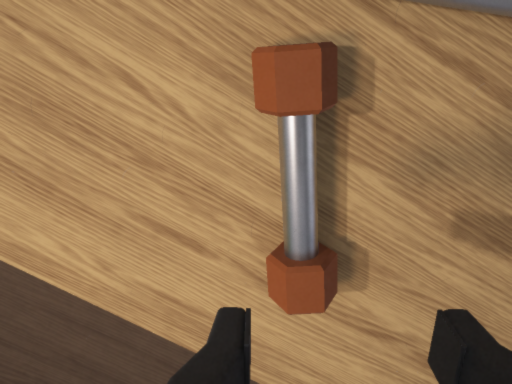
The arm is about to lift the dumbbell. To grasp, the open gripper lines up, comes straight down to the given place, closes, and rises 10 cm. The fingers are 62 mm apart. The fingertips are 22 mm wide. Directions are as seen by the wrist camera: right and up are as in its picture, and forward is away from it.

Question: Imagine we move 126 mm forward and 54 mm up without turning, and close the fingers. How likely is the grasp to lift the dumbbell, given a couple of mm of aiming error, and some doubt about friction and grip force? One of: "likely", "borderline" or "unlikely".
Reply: borderline

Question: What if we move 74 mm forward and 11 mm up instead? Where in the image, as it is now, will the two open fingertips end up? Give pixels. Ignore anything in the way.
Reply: (252, 264) and (369, 264)
